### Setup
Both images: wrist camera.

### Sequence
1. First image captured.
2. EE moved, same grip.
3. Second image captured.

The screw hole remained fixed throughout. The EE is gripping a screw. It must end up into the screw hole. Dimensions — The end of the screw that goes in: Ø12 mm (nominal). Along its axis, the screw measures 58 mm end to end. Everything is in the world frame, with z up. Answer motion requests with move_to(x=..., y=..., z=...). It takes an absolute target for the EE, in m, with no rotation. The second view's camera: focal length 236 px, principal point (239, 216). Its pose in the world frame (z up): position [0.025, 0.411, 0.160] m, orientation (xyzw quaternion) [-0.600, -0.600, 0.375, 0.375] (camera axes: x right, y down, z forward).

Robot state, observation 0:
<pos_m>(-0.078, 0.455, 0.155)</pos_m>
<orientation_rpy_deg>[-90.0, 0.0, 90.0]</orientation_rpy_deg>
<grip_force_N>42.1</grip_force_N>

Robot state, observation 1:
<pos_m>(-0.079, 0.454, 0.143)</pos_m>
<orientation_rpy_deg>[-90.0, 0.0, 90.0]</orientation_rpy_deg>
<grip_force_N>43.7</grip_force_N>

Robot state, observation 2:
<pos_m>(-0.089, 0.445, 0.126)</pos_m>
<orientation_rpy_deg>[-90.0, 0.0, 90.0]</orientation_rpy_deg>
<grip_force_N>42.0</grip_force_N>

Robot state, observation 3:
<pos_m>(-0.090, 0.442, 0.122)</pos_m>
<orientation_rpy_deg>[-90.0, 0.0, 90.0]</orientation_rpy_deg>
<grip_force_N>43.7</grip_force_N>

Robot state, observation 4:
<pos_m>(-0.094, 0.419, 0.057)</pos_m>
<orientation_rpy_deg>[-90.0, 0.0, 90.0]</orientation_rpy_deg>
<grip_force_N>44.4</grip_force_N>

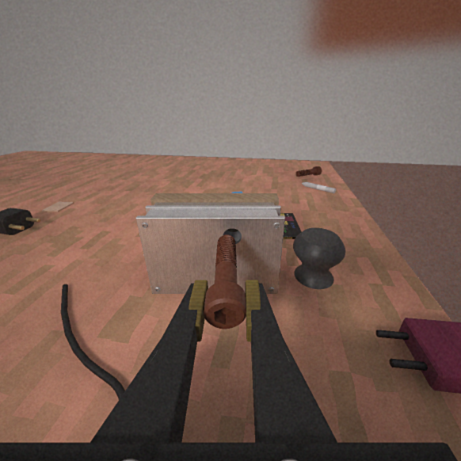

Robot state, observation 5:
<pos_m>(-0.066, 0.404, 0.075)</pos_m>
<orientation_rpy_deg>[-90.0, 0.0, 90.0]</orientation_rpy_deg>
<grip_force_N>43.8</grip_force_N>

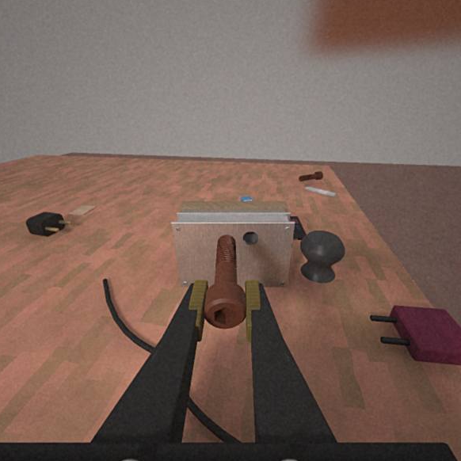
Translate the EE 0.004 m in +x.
move_to(x=-0.062, y=0.404, z=0.075)
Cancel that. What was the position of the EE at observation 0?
(-0.078, 0.455, 0.155)
